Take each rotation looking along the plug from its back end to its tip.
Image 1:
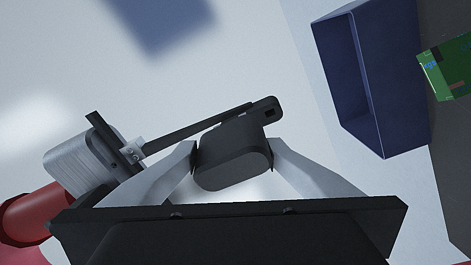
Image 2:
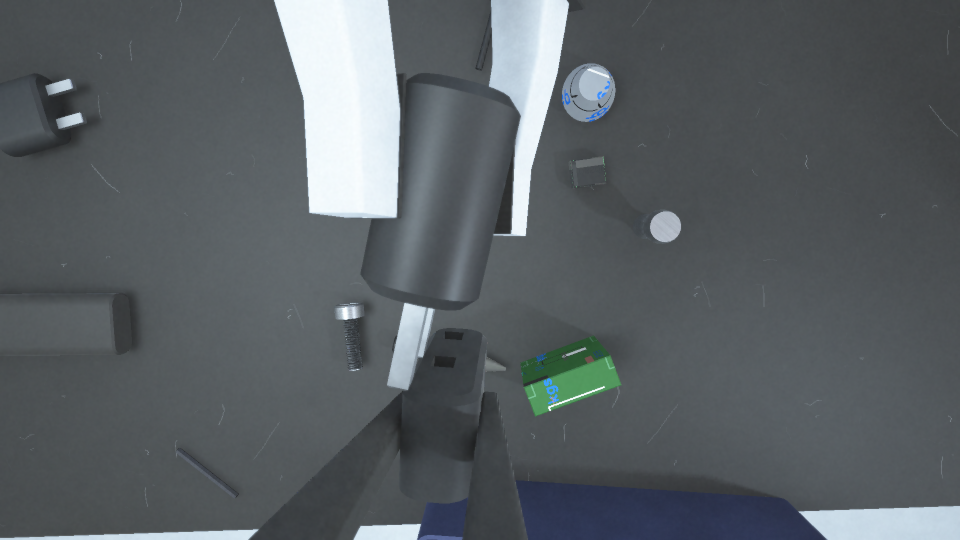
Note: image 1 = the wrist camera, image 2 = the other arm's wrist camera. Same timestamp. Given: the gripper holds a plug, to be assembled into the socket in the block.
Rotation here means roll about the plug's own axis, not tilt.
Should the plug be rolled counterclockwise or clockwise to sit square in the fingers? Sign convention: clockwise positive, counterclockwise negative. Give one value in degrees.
26.6
